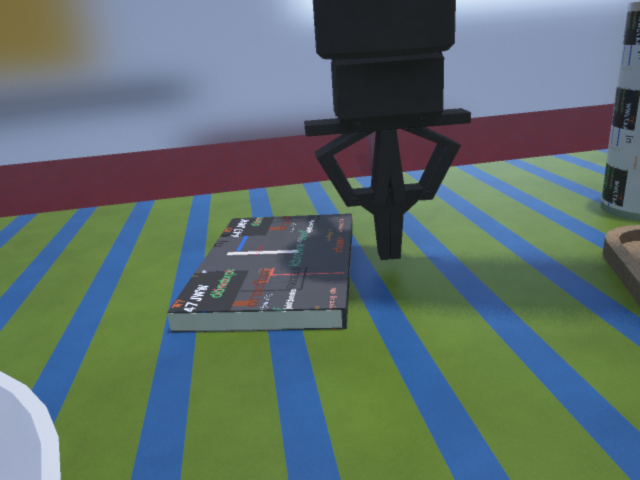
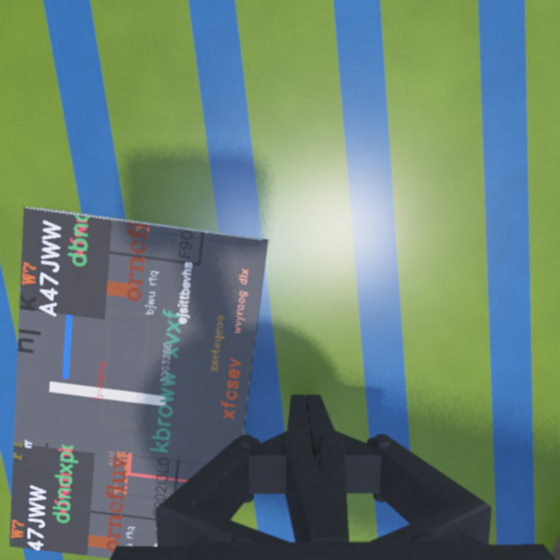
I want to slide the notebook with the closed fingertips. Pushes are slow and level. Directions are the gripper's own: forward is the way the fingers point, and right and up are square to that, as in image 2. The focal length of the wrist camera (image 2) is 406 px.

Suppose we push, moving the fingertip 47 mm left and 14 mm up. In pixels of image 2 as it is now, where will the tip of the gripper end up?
(183, 376)

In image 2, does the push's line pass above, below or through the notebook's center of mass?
Above it

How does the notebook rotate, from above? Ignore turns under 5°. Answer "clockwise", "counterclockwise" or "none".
counterclockwise

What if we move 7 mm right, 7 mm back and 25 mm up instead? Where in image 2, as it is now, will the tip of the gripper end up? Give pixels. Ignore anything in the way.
(325, 352)

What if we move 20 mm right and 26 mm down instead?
(356, 469)
